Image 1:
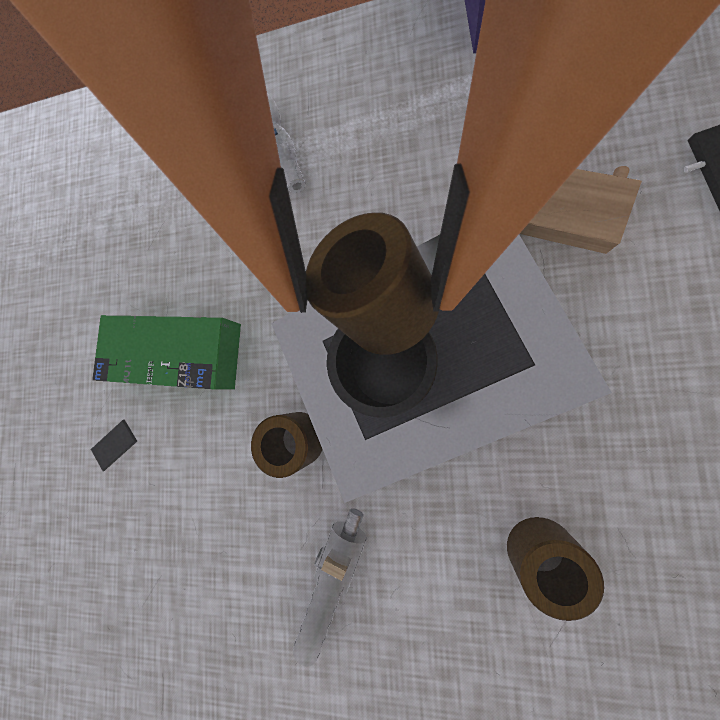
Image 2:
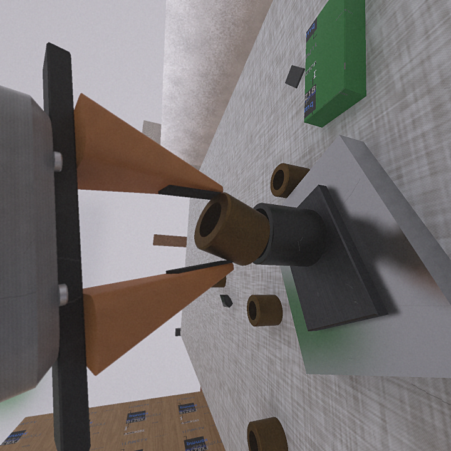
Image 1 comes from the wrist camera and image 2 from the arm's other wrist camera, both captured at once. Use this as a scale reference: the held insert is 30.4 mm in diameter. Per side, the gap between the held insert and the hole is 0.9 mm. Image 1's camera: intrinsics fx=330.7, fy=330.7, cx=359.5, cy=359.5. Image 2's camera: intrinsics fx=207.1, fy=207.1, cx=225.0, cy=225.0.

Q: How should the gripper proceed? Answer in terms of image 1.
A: Swing the held insert's back end 15.7° right and 15.0° toward the bottom of the picture, pivoting on its leading end. Shift the held insert 5.8 mm left and 15.0 mm toward the bottom of the picture. Then slide it straight in.
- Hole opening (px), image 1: [379, 360]
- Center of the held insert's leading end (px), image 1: [391, 309]
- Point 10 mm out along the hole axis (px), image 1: [375, 357]
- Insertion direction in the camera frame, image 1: [0.21, 0.09, 0.97]
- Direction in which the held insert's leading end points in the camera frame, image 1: [0.46, 0.34, 0.82]
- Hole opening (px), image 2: [257, 233]
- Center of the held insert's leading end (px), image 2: [248, 238]
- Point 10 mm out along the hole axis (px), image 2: [242, 232]
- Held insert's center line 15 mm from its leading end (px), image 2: [227, 228]
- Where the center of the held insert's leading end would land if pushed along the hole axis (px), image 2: [268, 240]
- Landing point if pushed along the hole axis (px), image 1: [396, 317]

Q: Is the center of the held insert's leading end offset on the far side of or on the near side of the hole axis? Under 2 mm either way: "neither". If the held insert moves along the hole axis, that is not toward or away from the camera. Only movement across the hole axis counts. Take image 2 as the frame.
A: Near side

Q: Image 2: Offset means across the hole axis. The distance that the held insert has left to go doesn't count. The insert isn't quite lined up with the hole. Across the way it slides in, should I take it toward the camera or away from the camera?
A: away
